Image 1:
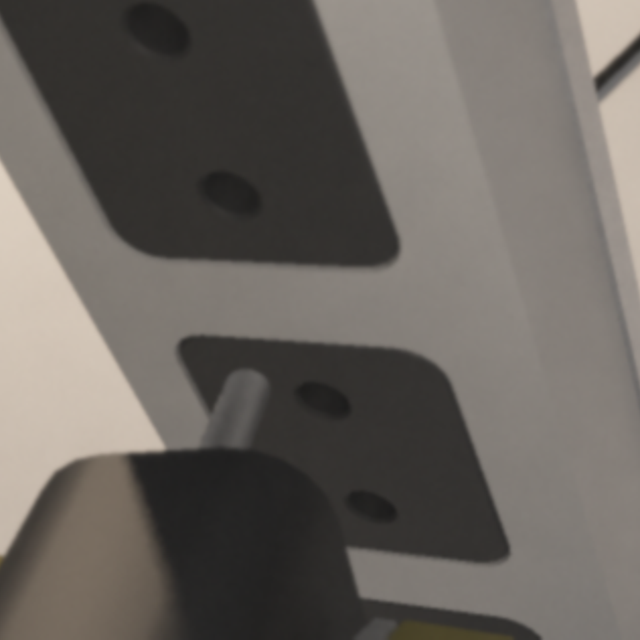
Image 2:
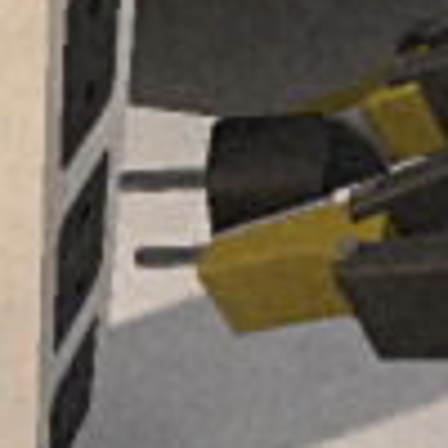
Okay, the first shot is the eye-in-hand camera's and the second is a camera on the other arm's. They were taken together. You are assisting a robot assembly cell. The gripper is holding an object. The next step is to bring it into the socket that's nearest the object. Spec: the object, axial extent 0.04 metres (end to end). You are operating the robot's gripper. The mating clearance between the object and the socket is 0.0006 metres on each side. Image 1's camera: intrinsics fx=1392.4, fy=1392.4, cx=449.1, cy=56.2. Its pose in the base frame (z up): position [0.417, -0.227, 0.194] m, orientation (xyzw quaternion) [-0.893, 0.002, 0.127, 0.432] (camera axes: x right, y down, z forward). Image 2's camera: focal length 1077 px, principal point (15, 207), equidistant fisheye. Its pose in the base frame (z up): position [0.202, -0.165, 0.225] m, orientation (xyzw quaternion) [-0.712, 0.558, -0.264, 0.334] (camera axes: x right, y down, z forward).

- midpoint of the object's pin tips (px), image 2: (129, 221)

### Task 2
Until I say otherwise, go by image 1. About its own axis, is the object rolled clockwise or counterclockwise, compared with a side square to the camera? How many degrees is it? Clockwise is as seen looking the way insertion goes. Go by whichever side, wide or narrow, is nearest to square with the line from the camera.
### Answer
counterclockwise, 29°
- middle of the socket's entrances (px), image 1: (347, 456)

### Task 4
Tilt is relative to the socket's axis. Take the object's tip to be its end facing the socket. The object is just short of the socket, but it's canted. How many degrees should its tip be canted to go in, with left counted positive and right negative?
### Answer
-3°

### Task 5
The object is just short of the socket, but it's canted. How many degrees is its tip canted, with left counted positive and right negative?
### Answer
+3°

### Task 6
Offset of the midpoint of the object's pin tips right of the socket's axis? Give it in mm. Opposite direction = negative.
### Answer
-6.8

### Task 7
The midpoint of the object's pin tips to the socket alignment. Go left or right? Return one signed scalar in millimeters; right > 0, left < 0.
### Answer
6.8

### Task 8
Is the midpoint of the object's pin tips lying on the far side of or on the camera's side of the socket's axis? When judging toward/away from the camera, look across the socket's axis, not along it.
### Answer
camera's side

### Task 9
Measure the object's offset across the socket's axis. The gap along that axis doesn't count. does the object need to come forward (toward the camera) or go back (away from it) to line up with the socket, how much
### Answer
back, 10.5 mm
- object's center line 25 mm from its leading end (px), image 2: (254, 215)
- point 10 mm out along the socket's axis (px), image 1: (316, 538)
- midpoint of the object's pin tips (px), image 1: (272, 463)
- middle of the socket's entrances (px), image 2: (81, 252)
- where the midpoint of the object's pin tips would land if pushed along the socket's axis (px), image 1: (306, 382)
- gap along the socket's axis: 9.8 mm
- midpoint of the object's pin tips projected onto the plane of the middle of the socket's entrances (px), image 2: (82, 209)

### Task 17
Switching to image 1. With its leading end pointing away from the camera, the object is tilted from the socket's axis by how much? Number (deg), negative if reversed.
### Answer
17

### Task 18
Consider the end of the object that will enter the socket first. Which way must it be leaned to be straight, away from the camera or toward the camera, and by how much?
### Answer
Toward the camera, 17°
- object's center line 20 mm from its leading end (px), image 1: (214, 625)
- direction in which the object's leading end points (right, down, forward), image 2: [-0.95, 0.05, 0.31]
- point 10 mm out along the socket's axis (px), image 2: (127, 265)

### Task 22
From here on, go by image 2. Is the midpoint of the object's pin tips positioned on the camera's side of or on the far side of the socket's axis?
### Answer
camera's side

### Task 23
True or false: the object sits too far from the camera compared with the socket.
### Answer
False
